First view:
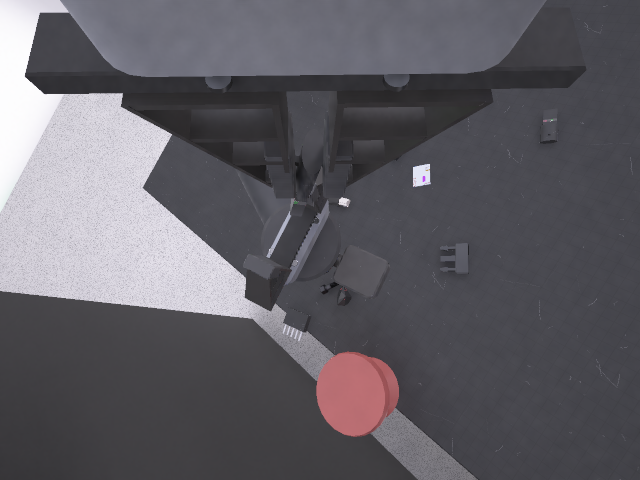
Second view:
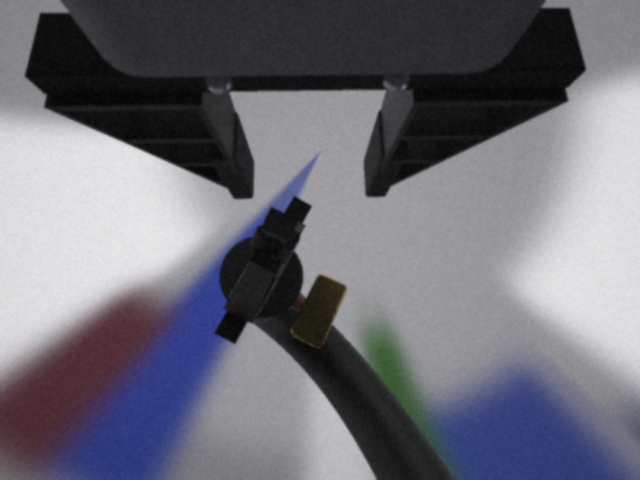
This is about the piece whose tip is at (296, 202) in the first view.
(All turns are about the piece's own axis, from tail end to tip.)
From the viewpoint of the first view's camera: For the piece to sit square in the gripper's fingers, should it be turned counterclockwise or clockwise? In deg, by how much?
counterclockwise, 5°

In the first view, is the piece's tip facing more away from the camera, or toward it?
away
